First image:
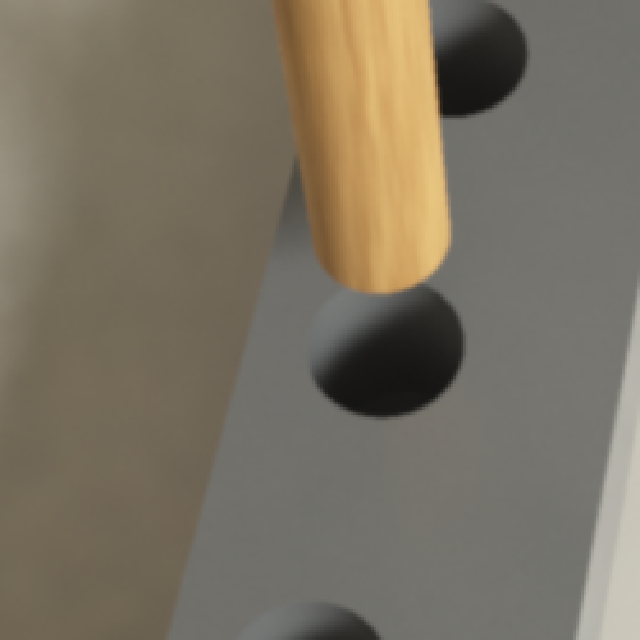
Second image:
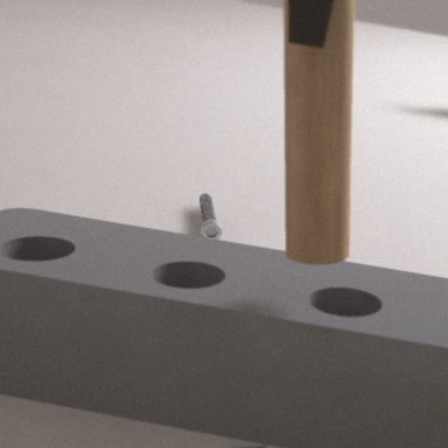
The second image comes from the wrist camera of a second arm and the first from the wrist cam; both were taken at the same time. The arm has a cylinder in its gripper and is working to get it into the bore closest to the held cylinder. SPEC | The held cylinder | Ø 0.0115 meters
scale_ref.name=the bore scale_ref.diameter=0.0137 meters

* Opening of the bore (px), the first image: (385, 346)
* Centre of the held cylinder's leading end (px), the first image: (381, 235)
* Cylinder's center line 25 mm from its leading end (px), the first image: (357, 53)
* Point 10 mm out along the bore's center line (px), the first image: (376, 290)
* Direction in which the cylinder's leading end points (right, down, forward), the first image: [0.02, 0.60, 0.80]
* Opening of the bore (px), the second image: (345, 301)
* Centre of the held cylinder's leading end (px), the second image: (317, 253)
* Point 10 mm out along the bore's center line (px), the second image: (350, 250)
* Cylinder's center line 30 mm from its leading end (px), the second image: (318, 86)
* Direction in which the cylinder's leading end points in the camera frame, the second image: [-0.05, 0.93, 0.37]
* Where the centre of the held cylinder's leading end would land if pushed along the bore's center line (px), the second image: (313, 298)
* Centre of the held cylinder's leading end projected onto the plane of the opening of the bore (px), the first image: (389, 286)

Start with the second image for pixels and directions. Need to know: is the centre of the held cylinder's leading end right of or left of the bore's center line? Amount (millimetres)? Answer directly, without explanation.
Left, 5.9 mm

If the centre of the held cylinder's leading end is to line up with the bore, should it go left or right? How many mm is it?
Right, 5.9 mm

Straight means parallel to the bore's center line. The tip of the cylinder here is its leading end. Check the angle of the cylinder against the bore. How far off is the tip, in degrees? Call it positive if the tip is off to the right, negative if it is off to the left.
+4°

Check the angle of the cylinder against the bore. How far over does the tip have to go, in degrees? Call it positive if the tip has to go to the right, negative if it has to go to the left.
-4°
